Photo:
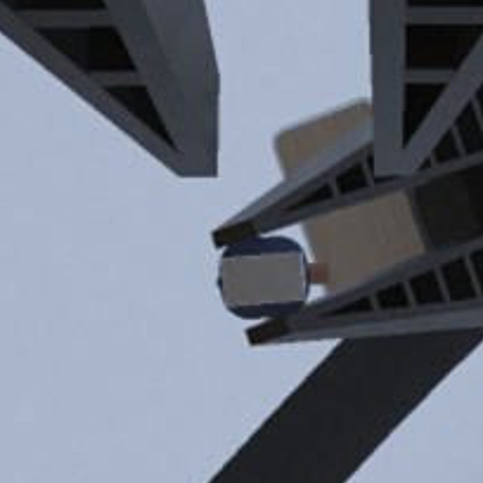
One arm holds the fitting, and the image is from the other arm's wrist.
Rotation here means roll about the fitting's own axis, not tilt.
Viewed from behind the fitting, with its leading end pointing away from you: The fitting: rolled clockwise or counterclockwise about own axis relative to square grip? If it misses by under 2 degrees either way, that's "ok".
counterclockwise

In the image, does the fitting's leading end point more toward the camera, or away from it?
toward

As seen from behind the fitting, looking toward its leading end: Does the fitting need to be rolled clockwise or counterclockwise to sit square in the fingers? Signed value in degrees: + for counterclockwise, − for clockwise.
-15

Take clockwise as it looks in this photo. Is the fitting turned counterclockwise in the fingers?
no
